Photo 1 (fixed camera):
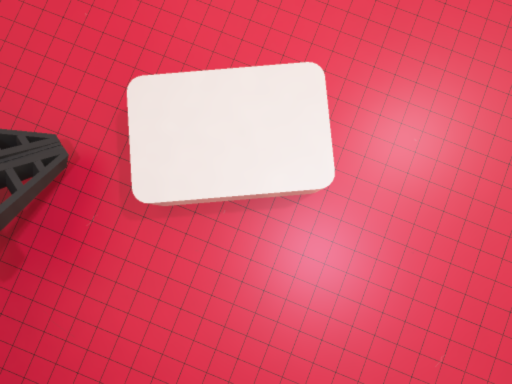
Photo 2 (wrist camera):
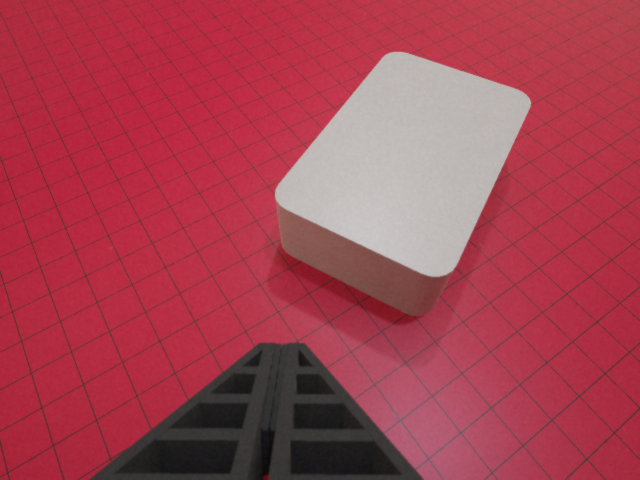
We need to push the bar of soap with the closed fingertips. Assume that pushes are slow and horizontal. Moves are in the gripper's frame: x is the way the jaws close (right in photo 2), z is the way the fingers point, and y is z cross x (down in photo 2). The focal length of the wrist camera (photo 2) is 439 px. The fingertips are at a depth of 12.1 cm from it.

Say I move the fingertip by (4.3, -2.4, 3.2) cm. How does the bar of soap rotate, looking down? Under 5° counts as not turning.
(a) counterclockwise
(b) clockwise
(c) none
a

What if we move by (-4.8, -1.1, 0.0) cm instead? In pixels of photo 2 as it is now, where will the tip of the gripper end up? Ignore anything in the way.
(102, 327)

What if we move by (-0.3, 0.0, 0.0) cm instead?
(272, 362)

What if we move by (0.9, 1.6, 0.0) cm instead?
(315, 409)
